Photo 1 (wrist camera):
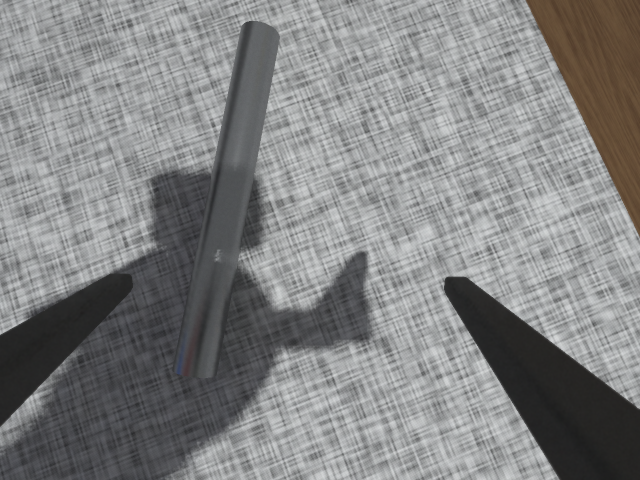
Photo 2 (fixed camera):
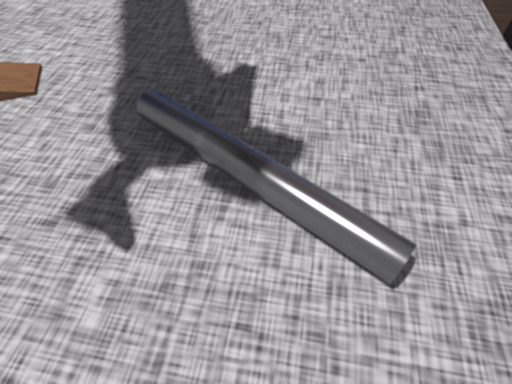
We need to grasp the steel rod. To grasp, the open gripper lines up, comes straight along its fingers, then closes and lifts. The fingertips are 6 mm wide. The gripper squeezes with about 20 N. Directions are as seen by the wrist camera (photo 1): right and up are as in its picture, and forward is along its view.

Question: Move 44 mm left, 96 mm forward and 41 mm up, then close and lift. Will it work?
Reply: Yes
